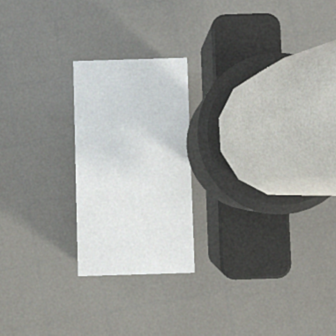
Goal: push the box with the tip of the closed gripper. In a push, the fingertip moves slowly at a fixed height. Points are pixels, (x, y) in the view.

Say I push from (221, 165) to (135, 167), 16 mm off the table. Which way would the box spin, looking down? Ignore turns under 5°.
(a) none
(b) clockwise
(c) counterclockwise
a
